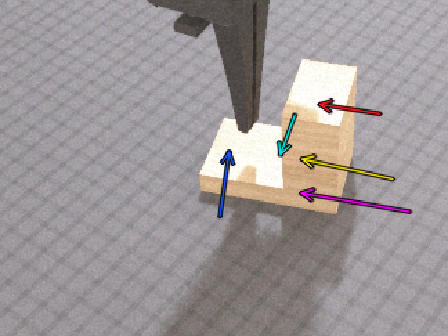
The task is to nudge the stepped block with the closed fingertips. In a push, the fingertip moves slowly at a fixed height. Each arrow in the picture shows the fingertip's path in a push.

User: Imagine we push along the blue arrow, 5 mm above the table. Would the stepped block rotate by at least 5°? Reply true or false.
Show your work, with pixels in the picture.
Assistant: The push goes from (219, 216) to (229, 152).
In the picture, it goes mostly up.
The center of mass is at (302, 142). Projected to the push's height, it's at (302, 171).
The push's line passes left of the center of mass.
Pushing up, left of the center of mass, turns it clockwise.
Answer: true
